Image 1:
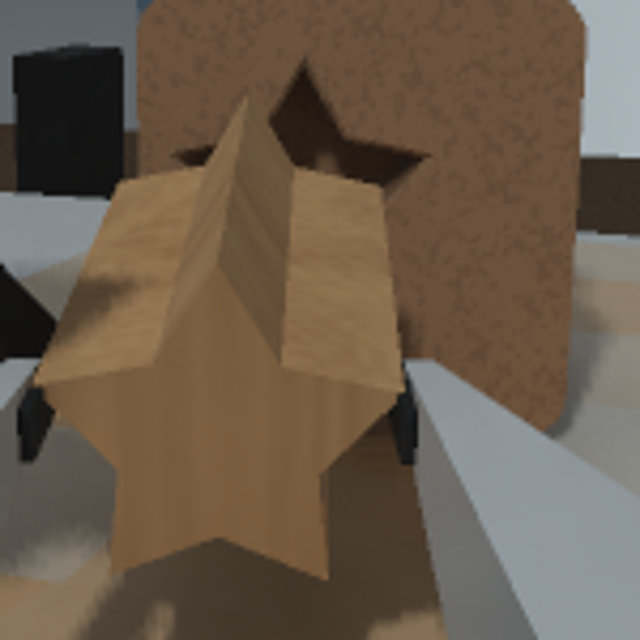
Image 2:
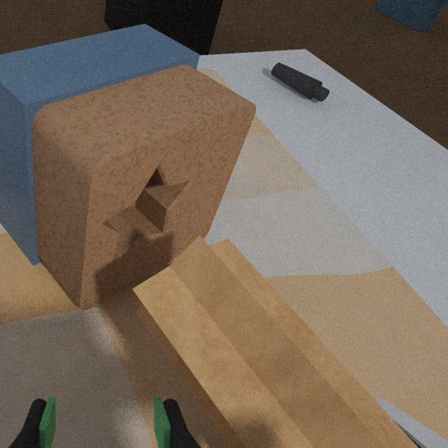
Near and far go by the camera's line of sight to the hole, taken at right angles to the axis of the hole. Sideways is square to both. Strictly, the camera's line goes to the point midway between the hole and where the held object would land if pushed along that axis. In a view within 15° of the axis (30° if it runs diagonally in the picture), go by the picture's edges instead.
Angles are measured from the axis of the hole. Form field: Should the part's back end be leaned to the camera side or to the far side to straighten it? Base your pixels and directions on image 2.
The back end should be leaned 4° to the camera side.

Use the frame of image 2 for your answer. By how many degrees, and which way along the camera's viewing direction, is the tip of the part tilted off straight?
4° toward the camera

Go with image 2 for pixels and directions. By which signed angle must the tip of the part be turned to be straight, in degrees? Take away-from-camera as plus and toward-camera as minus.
+4°

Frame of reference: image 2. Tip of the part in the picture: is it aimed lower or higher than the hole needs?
higher

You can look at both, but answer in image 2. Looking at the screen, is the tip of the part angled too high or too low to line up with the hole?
Too high

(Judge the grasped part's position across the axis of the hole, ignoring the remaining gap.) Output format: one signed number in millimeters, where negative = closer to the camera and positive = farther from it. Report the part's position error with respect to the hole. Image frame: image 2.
-6.3

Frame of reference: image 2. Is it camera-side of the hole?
Yes.

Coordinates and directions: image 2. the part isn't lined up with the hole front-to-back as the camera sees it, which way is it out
forward, toward the camera

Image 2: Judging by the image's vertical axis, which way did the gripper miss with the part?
Down

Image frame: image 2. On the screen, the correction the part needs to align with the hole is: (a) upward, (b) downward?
(a) upward

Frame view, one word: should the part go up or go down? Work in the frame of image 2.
up
